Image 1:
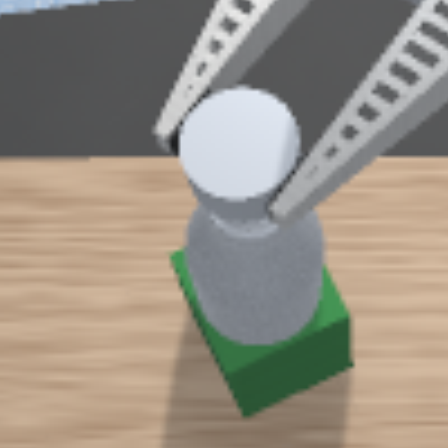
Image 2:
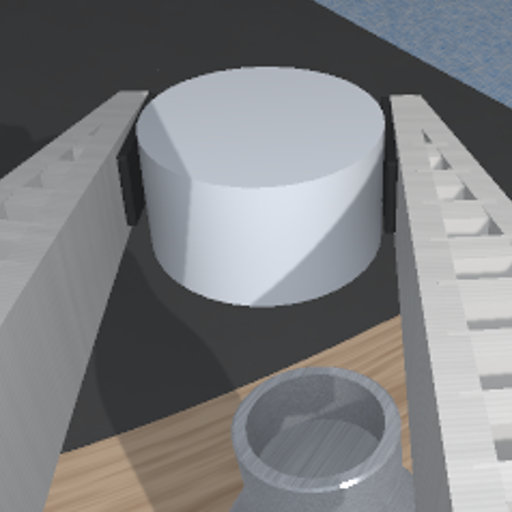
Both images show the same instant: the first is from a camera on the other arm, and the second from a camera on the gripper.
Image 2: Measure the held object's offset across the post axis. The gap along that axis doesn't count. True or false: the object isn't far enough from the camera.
False
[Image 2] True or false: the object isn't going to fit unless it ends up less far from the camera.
True
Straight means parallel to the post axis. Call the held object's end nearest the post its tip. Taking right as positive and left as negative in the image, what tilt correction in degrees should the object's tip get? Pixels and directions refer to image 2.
4°
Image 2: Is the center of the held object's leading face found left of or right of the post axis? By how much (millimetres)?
Left, 2.6 mm
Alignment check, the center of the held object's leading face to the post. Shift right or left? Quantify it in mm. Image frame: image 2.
Right, 2.6 mm
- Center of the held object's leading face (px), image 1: (245, 169)
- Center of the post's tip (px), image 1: (249, 197)
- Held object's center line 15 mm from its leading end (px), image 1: (239, 146)
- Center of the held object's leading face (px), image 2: (266, 231)
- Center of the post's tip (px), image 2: (315, 423)
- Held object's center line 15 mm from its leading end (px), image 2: (260, 134)
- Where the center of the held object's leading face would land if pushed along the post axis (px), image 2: (294, 404)
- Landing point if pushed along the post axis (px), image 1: (250, 213)
